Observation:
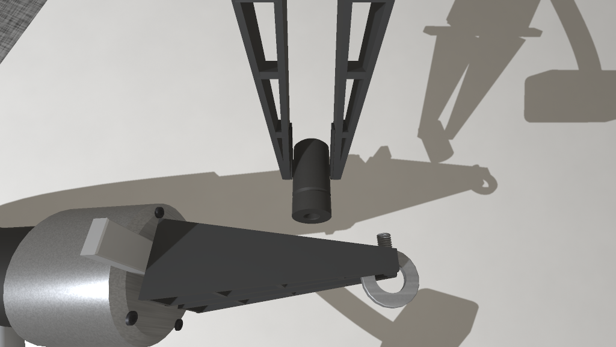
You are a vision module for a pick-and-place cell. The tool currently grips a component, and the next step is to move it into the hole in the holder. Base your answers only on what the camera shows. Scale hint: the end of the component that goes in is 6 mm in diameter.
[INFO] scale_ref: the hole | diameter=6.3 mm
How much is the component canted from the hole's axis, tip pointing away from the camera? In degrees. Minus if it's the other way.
0
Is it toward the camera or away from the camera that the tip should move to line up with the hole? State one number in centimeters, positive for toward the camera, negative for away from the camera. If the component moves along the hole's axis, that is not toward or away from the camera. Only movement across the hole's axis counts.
1.1
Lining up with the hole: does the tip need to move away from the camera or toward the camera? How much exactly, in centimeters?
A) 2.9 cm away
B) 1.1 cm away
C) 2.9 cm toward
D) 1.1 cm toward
D
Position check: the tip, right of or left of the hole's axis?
Right
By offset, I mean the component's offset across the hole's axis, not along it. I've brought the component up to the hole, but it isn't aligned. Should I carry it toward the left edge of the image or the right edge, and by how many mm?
The left edge, 30 mm
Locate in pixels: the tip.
[383, 234]
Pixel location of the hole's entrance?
[311, 216]
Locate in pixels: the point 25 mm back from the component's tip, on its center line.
[392, 296]
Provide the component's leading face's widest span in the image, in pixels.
14 px
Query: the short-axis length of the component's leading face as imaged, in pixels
4 px
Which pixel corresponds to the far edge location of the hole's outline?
[312, 219]
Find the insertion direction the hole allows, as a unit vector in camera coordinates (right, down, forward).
[0.00, -0.87, 0.50]
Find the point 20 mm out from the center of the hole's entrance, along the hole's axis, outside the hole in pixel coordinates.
[312, 265]
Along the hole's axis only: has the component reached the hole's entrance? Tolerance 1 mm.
No
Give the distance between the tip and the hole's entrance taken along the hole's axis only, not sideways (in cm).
0.6 cm
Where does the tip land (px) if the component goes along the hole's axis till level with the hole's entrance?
[381, 222]
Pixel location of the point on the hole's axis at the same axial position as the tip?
[311, 229]
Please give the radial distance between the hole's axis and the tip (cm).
3.2 cm
